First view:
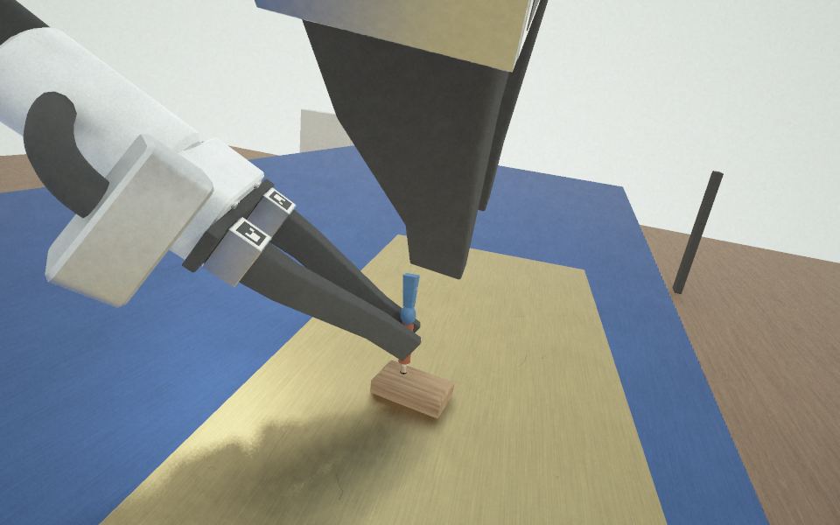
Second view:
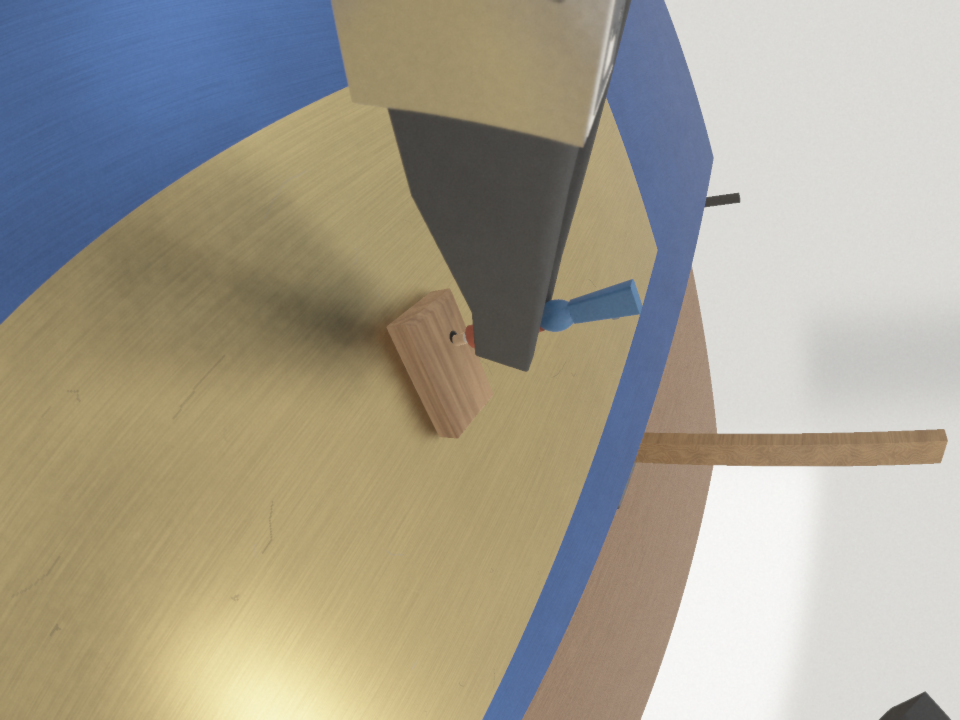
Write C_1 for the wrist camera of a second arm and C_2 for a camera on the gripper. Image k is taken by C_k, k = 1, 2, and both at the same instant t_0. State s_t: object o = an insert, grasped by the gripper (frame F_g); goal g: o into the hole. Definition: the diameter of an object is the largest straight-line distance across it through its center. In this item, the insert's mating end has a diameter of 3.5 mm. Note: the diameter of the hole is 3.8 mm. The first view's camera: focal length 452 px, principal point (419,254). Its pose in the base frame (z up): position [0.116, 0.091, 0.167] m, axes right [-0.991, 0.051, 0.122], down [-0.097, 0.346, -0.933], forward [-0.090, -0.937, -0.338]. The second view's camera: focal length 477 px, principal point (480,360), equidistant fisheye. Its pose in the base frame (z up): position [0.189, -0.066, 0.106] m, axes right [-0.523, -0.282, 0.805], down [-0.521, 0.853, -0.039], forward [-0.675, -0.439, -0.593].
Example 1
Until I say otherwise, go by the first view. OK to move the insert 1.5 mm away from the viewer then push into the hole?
Not yet. Swing the insert's rear end 3 degrees to the right and 8 degrees toward the viewer, pivoting on its tip. Then make that move, and slide it straight in.
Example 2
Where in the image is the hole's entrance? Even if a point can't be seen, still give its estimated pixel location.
(403,372)
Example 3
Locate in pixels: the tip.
(403,371)
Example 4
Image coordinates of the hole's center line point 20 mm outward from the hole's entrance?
(407,342)
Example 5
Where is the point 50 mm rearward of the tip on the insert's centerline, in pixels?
(410,290)
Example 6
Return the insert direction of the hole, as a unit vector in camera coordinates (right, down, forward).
[-0.12, 0.93, 0.34]
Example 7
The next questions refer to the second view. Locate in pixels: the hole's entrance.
(453,337)
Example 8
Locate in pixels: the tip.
(455,340)
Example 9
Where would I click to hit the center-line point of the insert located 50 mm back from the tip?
(605,303)
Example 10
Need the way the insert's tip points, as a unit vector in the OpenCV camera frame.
[-0.82, 0.17, 0.55]
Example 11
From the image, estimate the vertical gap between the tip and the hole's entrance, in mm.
1.4 mm
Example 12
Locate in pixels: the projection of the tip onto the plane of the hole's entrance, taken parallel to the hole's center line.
(452,340)
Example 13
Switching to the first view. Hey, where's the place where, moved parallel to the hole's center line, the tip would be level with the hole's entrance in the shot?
(403,373)
